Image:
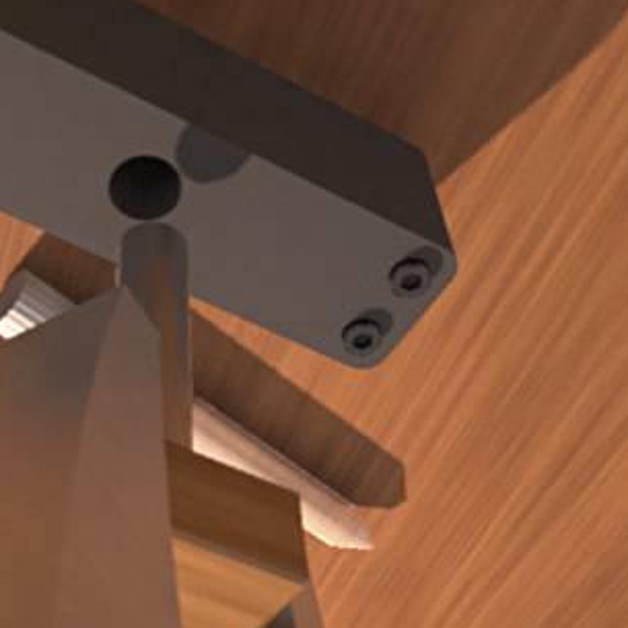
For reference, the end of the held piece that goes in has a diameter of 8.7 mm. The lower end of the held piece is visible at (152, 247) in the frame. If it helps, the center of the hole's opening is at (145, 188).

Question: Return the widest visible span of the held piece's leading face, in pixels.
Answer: 56 px

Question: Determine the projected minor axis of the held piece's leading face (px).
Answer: 47 px

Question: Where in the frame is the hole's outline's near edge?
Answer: (145, 154)

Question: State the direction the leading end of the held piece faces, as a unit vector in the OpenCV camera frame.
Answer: [0.03, -0.70, 0.72]

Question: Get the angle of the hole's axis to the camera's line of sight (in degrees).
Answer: 31 degrees

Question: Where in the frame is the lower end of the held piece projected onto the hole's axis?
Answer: (144, 216)

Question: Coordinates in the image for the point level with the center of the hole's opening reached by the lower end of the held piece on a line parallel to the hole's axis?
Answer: (152, 219)

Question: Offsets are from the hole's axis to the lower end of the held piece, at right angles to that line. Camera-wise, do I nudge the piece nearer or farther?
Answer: nearer

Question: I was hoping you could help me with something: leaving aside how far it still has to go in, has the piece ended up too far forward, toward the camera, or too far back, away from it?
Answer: back

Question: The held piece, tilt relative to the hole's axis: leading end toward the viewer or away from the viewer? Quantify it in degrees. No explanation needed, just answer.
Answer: 0 degrees

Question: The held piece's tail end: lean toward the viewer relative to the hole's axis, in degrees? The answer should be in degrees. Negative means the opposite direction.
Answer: 0

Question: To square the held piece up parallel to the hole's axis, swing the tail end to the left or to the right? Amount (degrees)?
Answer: 0 degrees
